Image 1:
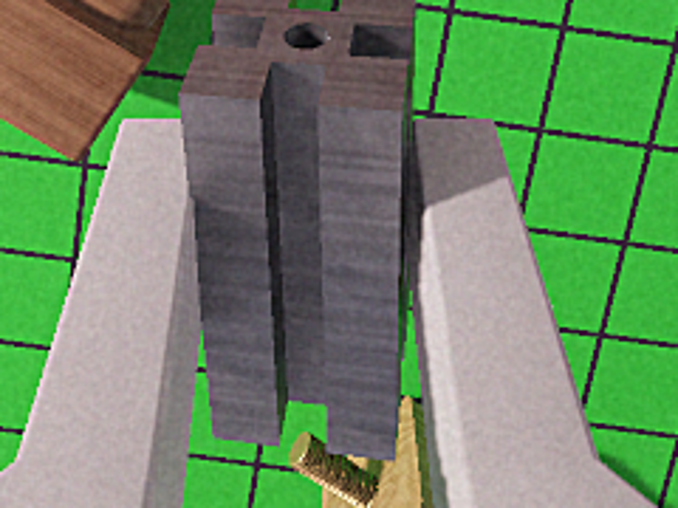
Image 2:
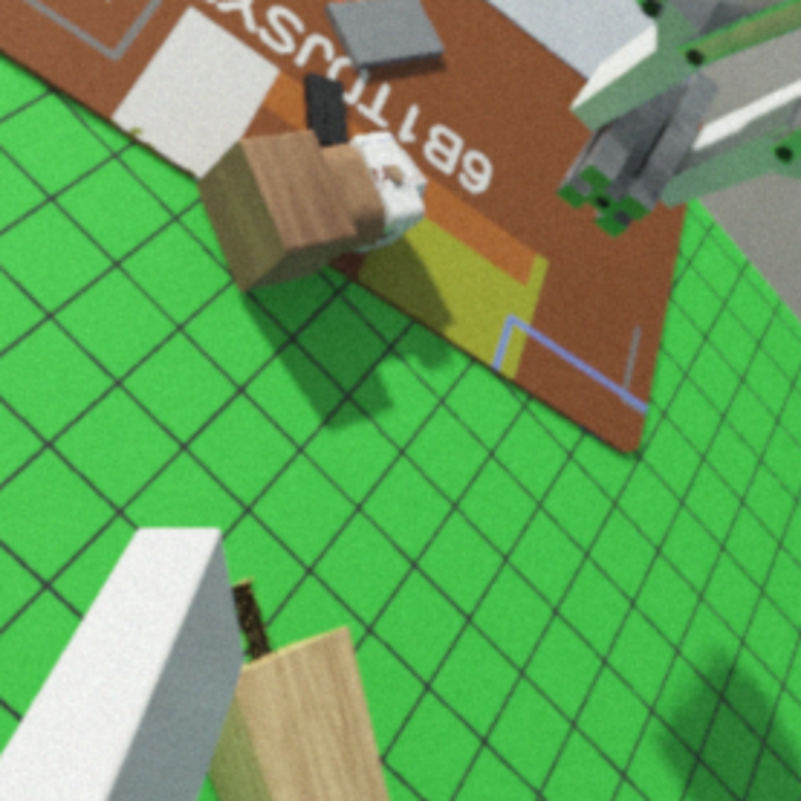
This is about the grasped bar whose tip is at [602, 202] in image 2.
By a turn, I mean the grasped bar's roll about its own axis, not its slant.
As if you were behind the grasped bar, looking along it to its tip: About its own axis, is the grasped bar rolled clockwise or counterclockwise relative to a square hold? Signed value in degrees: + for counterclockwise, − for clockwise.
-9
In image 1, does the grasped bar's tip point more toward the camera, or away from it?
away
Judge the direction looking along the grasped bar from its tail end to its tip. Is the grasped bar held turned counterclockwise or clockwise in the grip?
clockwise
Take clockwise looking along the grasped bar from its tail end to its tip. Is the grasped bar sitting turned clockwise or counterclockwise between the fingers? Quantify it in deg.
clockwise, 9°
